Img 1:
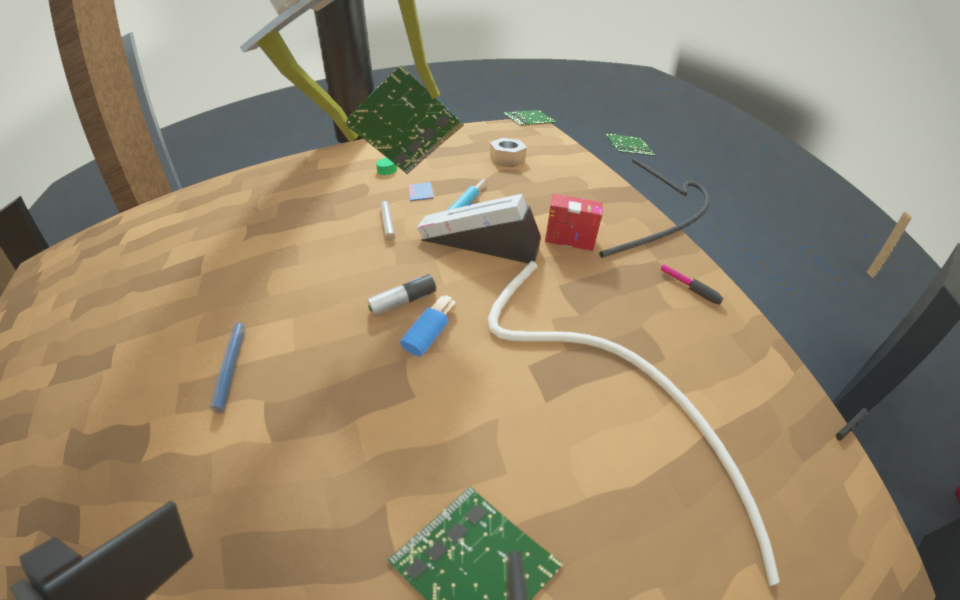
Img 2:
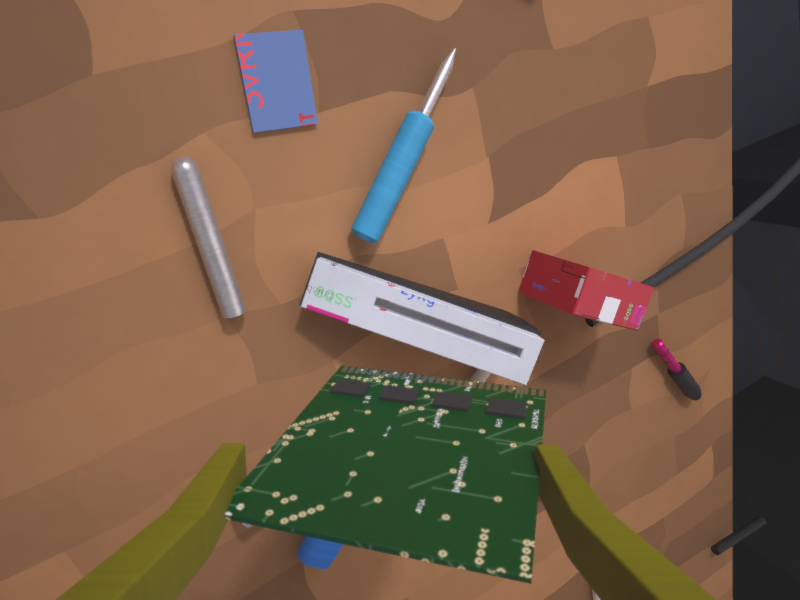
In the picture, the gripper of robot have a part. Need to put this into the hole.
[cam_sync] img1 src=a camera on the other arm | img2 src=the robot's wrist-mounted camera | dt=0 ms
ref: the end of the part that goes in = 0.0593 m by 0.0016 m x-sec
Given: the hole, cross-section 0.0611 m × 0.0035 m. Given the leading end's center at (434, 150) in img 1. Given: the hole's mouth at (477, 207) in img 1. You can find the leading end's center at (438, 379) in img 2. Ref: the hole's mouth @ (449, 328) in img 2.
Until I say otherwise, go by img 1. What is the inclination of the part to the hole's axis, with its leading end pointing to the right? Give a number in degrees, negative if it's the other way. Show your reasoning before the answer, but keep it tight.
Leading end at (434, 150)
50 mm back along its center line: (385, 107)
If it were straight, that would be at (405, 91)
The difference has a component of 24.2 px to the left
At about 1.41 px/mm, that's 24.2 / 1.41 = 17.2 mm
Its rear end leans asin(17.2 / 50) = 20° that way, so its leading end points to the right
So: 20
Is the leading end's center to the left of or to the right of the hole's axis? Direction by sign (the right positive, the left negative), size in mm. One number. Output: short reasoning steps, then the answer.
Leading end at (434, 150), hole at (477, 207)
Gap along the axis ≈ 58.6 mm
Pushed straight in, it lands at (465, 213)
Its miss has a component of 13.0 px to the left
Scale that way ≈ 1.24 px/mm
Offset = 13.0 / 1.24 = 10.5 mm
So: -10.5
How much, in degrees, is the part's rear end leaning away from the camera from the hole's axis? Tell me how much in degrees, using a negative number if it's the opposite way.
-8
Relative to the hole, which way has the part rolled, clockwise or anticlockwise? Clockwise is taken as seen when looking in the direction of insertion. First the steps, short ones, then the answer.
Across its leading end, its midline runs from (408, 173) to (463, 125)
Matched to the hole, that would run from (410, 166) to (462, 132)
So it's rolled about 19° anticlockwise
So: Anticlockwise
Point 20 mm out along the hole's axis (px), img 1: (467, 186)
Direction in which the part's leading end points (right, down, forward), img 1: [0.64, 0.46, 0.62]
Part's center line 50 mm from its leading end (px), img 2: (386, 492)
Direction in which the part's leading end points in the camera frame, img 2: [0.28, -0.33, 0.90]
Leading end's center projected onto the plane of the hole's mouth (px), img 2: (422, 336)
